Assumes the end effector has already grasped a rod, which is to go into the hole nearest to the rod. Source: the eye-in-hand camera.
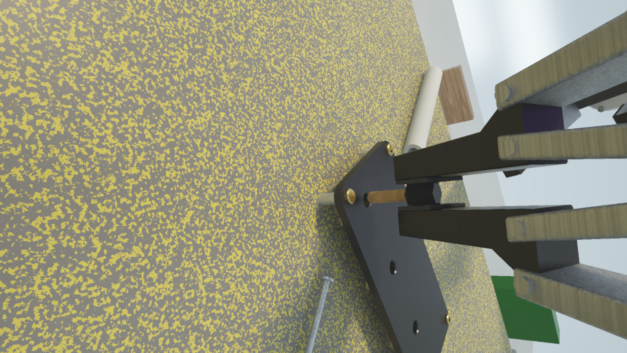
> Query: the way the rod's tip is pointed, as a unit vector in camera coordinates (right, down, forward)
[-0.75, 0.09, 0.66]
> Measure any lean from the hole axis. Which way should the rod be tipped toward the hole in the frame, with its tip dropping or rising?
dropping
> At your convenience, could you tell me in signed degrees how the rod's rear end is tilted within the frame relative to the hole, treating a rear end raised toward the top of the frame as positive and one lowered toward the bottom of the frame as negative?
-2°
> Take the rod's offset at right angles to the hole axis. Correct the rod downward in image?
Yes
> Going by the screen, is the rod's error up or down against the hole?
The error is up on the screen.
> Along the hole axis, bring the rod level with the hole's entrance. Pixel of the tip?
(364, 198)
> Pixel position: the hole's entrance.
(367, 200)
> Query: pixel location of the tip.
(368, 197)
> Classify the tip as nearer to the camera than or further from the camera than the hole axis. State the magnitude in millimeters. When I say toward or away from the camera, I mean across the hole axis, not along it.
nearer, 2.3 mm
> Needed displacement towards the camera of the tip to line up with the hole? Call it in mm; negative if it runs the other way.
-2.3
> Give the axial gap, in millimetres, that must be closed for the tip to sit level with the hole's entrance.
1.8 mm
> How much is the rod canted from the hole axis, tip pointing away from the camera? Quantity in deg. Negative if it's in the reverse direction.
4
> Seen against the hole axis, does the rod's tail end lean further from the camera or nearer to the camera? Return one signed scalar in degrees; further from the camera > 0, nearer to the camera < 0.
-4
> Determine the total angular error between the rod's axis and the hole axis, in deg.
4°
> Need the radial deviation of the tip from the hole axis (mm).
2.6 mm
